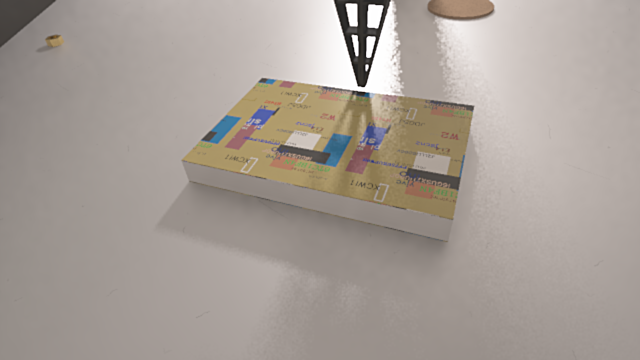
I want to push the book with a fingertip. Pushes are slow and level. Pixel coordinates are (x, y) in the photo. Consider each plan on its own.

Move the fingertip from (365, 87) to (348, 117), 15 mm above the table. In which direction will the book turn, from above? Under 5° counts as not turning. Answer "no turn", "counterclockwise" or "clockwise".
no turn

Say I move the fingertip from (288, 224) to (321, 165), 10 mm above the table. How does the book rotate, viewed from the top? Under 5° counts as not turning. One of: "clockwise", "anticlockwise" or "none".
none

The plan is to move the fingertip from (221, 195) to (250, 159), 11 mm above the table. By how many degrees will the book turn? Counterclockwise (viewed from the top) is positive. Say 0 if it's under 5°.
-12

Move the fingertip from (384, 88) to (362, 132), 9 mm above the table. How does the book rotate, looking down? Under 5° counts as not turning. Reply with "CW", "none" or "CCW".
CW

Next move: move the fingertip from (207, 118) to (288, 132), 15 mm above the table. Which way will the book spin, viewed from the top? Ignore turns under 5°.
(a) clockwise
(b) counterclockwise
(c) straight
c

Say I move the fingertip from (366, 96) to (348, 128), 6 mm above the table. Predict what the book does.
It slides along with almost no turn.

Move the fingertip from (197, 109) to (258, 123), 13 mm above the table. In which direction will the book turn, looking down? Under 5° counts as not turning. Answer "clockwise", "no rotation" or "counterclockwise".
no rotation

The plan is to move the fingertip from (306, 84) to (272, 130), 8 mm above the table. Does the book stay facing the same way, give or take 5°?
No.

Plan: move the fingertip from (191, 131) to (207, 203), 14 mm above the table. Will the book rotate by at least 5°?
Yes
